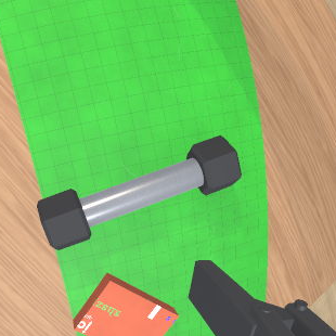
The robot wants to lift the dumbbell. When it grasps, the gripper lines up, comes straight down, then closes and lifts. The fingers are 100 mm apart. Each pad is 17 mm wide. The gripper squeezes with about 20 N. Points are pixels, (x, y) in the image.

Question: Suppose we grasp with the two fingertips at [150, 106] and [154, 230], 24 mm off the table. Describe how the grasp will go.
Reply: It slips out of the fingers as they lift.
